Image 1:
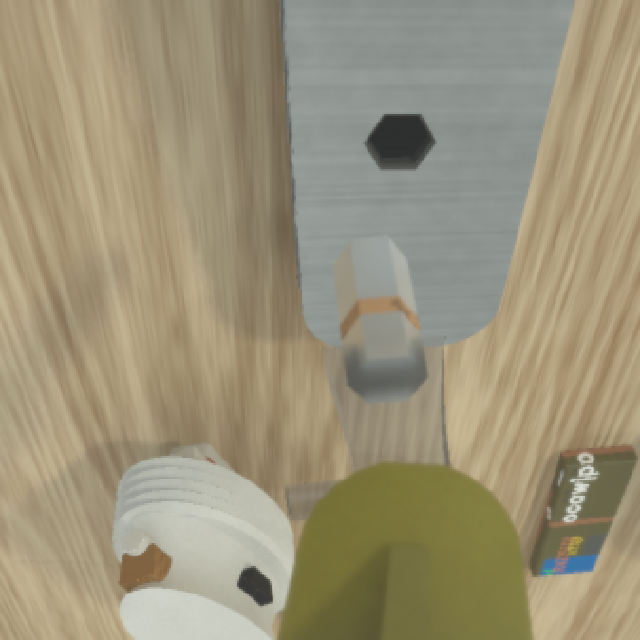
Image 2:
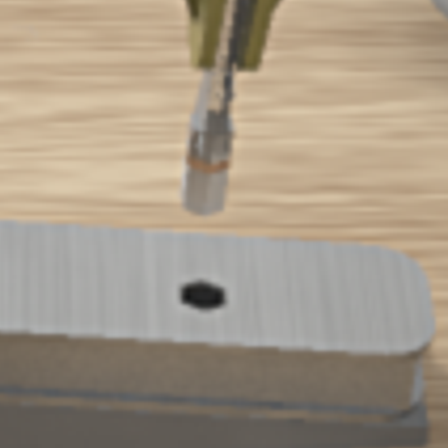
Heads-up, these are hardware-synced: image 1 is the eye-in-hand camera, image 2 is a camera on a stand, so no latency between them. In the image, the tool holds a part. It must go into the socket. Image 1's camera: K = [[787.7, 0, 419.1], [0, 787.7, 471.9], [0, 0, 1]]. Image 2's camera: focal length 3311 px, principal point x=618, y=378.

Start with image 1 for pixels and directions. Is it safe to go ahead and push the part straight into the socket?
Not yet. Twist the part 3° clockwise, as seen from its back end. Move the part 6.0 mm right and 4.4 mm away from the camera. Then guide it straight in.

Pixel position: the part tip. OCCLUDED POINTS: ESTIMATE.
x=369, y=260

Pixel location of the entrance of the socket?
x=400, y=142

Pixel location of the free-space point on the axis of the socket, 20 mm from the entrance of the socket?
x=422, y=253

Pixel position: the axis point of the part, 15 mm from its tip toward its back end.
x=386, y=368

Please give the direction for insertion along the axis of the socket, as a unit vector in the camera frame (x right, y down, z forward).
[-0.14, -0.85, 0.50]

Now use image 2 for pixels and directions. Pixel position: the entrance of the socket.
x=203, y=295

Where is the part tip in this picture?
x=201, y=203

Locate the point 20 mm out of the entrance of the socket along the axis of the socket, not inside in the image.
x=215, y=202

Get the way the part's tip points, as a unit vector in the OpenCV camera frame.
[-0.18, 0.79, 0.59]

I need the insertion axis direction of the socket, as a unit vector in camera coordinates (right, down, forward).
[-0.18, 0.79, 0.59]

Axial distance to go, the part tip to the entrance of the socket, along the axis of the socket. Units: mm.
24.2 mm

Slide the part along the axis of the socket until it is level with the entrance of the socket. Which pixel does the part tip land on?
x=186, y=317

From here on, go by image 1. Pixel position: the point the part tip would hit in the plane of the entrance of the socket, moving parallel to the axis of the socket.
x=348, y=121
